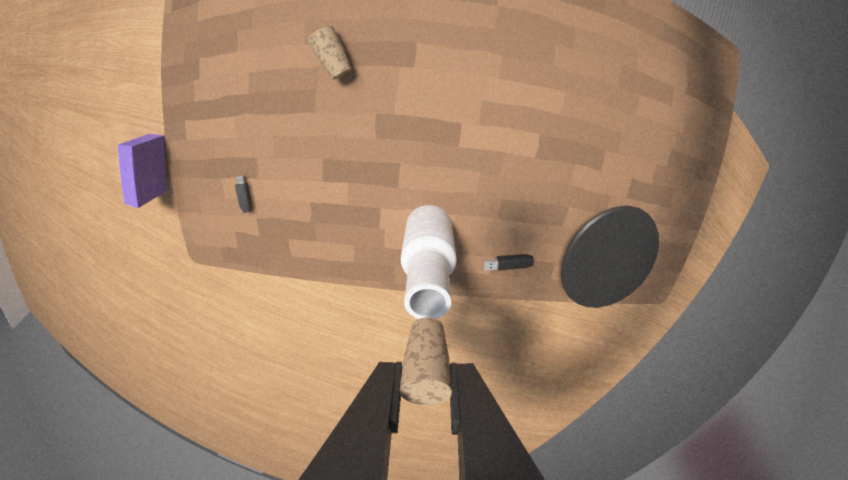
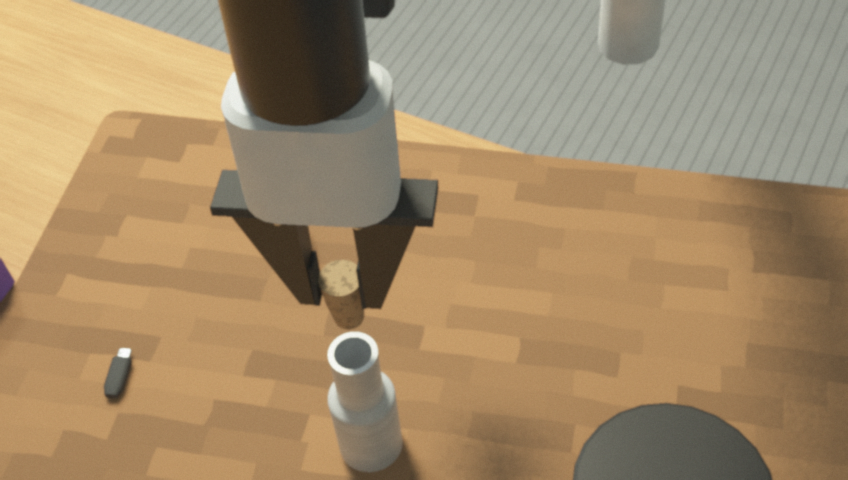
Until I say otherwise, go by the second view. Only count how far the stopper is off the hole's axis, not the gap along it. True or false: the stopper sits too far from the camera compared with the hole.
True

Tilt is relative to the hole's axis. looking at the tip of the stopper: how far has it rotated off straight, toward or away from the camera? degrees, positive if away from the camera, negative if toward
+3°

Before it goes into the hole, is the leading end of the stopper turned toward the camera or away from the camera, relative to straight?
away

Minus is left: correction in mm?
-1.8 mm
